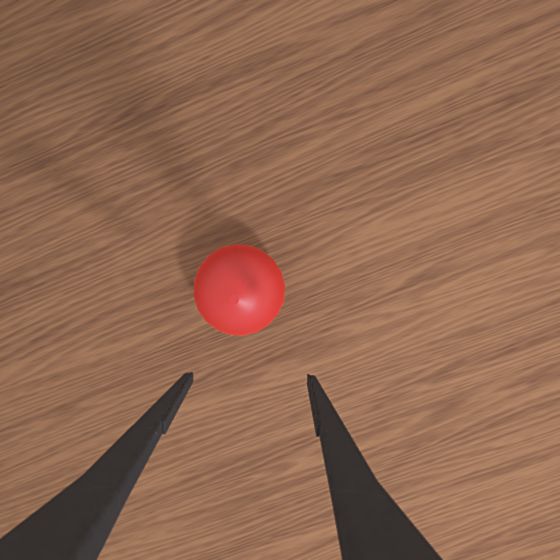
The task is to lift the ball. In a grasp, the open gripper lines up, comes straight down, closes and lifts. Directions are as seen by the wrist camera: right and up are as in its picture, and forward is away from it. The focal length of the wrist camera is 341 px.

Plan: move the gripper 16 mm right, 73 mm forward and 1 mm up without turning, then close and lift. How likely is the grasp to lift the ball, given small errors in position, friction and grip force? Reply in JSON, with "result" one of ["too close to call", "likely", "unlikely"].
{"result": "unlikely"}

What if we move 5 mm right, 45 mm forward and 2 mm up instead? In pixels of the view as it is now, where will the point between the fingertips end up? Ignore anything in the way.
(266, 349)

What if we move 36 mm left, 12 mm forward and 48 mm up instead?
(171, 260)

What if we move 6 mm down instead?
(249, 393)

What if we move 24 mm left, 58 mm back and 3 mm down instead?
(125, 459)
